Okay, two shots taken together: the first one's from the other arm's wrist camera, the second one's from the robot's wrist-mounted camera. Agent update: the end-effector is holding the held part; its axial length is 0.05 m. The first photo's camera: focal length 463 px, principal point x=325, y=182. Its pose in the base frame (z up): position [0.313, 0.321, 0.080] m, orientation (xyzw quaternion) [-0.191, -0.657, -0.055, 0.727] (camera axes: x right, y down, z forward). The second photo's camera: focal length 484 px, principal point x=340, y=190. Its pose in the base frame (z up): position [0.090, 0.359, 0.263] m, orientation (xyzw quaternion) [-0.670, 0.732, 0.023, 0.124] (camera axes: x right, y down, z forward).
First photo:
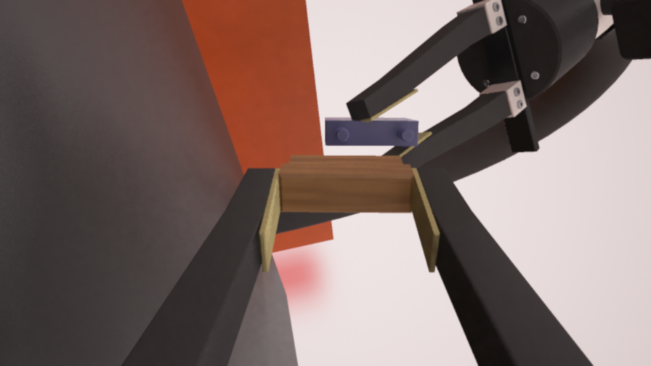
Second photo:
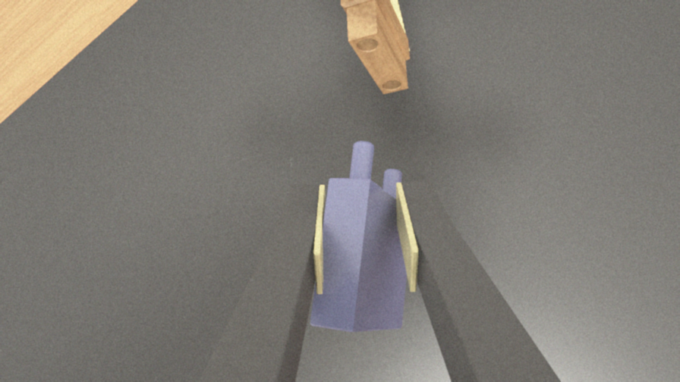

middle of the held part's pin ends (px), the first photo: x=374, y=135
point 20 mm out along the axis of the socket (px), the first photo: x=345, y=151
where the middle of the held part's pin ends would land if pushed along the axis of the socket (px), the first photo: x=382, y=165
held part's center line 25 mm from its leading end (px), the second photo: x=371, y=239
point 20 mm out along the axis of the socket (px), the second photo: x=384, y=117
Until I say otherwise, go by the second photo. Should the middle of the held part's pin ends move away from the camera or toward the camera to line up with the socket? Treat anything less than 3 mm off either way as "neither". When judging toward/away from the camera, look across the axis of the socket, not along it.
away
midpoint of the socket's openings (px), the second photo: x=380, y=66
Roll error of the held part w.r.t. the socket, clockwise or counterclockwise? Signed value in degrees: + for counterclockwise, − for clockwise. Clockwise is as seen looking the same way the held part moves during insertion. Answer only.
0
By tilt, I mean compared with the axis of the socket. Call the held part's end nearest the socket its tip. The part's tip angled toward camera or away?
toward
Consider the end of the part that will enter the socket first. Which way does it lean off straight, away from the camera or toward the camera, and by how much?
Toward the camera, 6°
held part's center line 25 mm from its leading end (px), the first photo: x=369, y=131
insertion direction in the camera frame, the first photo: [-0.04, 0.36, -0.93]
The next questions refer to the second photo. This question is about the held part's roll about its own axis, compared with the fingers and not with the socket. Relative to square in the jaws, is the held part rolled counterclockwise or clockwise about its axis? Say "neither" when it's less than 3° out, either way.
counterclockwise
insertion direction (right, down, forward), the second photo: [-0.03, -0.95, 0.31]
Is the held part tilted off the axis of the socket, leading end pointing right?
yes
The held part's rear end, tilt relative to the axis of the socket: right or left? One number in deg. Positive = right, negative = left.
-10
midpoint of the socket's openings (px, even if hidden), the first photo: x=345, y=168
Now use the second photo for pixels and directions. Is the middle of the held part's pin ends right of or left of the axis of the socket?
left
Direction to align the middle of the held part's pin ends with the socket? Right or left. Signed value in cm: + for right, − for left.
+0.2
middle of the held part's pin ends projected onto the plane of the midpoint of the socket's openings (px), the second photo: x=372, y=46
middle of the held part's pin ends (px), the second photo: x=380, y=158
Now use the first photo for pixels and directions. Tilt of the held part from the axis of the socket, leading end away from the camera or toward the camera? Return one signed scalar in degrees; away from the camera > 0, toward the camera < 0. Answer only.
-10
